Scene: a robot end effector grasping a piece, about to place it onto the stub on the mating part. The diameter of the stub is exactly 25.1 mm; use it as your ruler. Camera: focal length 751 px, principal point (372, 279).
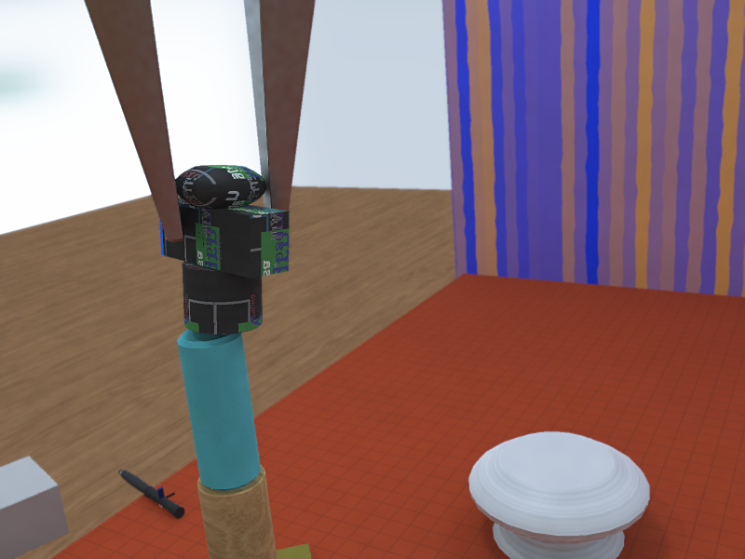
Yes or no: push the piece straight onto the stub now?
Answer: No. Tilt the piece's top 6.6° left and 2.5° toward the camera, pivoting on its leading end. Shift the piece 6 mm left. Then slide it straight on.
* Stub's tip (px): (209, 331)
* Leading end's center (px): (223, 323)
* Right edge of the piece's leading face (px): (262, 321)
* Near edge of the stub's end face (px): (210, 340)
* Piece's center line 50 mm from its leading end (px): (220, 197)
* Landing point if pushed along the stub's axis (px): (224, 329)
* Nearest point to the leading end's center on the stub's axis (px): (208, 325)
